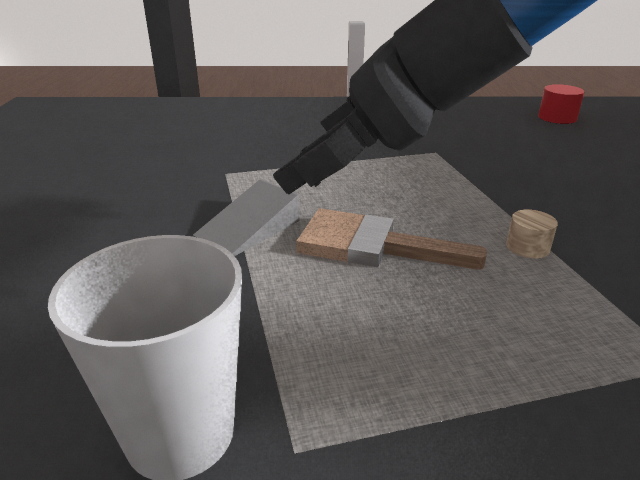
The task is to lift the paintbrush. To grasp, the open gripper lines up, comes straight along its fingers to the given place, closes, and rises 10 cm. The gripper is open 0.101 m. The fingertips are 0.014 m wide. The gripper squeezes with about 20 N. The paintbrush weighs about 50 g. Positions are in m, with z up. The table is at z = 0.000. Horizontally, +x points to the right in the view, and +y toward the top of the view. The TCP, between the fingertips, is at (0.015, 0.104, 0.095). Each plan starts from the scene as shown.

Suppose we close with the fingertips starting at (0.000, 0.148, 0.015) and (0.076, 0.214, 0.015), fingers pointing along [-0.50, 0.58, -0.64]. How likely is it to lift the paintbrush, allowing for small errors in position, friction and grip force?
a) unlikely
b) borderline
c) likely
a

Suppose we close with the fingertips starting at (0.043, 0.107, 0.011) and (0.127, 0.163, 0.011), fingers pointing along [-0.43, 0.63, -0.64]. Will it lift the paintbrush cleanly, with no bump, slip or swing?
No.

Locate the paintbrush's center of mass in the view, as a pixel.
(373, 240)

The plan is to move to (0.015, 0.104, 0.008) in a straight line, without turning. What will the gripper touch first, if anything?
The paintbrush

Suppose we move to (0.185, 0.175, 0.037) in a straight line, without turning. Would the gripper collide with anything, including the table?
No

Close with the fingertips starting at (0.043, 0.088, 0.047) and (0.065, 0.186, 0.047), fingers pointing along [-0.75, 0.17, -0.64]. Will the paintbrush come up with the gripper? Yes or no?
No

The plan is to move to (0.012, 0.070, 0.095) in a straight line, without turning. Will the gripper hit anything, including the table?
No

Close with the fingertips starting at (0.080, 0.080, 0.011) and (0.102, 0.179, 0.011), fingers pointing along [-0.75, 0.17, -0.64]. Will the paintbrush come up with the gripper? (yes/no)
yes

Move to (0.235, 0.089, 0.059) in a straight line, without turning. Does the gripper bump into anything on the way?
No.

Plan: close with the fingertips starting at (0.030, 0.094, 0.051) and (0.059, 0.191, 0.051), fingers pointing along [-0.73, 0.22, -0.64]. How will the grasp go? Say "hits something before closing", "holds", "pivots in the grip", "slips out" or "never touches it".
never touches it
